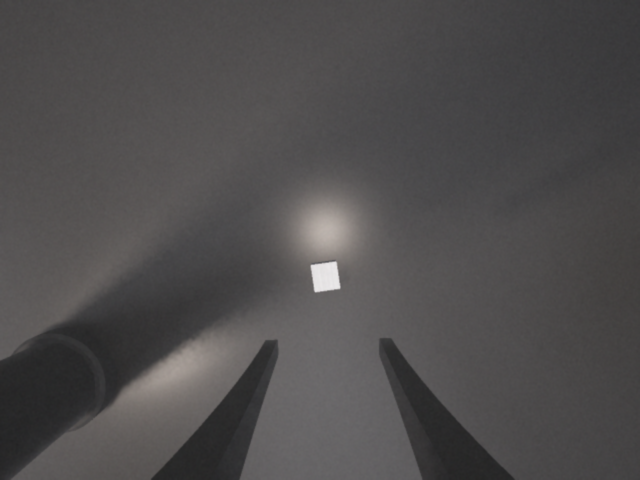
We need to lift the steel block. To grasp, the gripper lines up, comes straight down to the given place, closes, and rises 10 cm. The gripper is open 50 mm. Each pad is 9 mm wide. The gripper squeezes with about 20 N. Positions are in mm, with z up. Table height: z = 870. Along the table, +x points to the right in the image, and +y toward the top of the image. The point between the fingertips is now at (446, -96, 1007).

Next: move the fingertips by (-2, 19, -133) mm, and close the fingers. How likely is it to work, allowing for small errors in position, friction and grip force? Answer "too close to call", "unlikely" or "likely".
likely

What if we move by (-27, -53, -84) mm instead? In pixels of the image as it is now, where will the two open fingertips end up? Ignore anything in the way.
(258, 374) and (324, 373)

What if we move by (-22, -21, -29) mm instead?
(247, 363) and (332, 362)

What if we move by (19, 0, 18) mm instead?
(314, 362) and (427, 361)

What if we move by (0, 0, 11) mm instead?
(274, 356) and (382, 355)

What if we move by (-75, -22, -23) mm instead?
(154, 369) and (240, 368)

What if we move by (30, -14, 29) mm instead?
(340, 407) and (461, 406)

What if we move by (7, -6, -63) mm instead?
(302, 320) and (375, 319)

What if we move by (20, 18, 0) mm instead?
(317, 312) and (419, 310)
